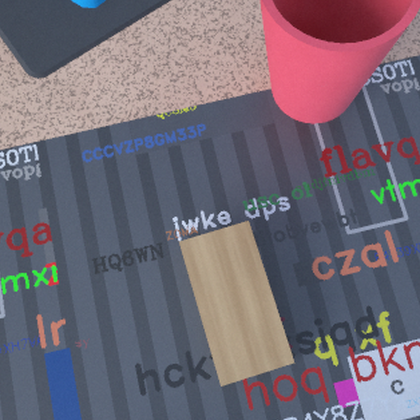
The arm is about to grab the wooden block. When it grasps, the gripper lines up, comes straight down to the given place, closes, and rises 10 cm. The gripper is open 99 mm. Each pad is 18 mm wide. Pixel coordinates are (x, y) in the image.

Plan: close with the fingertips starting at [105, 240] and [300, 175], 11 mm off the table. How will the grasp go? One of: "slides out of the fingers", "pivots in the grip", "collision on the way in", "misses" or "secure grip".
misses
